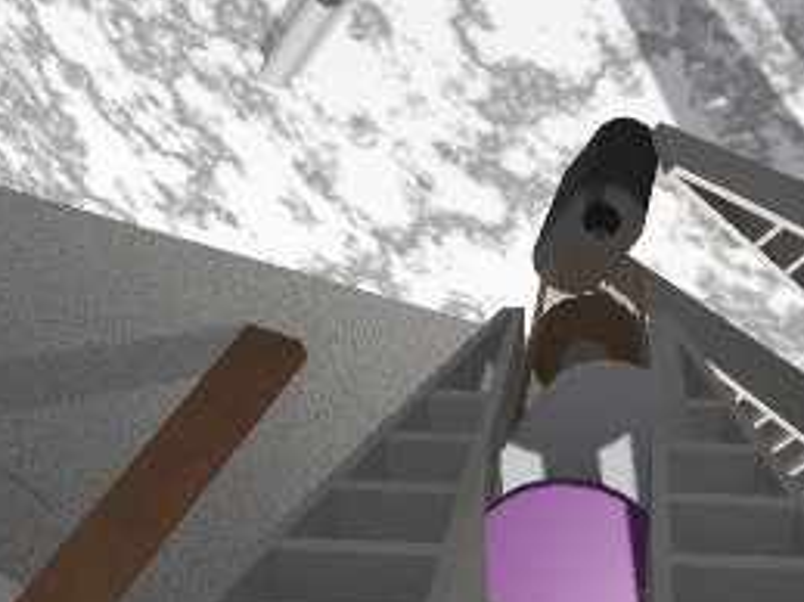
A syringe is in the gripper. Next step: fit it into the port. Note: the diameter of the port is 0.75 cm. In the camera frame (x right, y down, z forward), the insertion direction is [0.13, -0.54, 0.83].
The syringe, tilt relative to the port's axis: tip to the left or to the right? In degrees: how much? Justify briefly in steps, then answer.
Tip at [598, 237]
50 mm back along its center line: [585, 372]
If it were straight, that would be at [554, 381]
The difference has a component of 26.1 px to the right
At about 6.67 px/mm, that's 26.1 / 6.67 = 3.9 mm
Its rear end leans asin(3.9 / 50) = 4° that way, so its tip points to the left
=> Left, 4°

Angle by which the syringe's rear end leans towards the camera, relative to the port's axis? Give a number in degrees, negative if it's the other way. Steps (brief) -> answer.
Tip at [598, 237]
50 mm back along its center line: [585, 372]
If it were straight, that would be at [554, 381]
The difference has a component of 16.5 px nearer to the camera
At about 5.5 px/mm, that's 16.5 / 5.5 = 3.0 mm
Its rear end leans asin(3.0 / 50) = 3° that way, so its tip points further from the camera
=> 3

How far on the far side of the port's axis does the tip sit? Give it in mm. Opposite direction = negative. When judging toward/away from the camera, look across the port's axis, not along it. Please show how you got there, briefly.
Tip at [598, 237], port at [601, 220]
Gap along the axis ≈ 4.2 mm
Pushed straight in, it lands at [601, 227]
Its miss has a component of 6.7 px further from the camera
Scale that way ≈ 4.69 px/mm
Offset = 6.7 / 4.69 = 1.4 mm
=> 1.4
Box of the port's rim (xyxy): [582, 202, 620, 238]
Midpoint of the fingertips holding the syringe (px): [585, 360]
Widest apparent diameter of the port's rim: 39 px
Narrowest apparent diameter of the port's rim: 35 px
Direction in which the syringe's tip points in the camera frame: [0.03, -0.51, 0.86]
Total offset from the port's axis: 1.5 mm
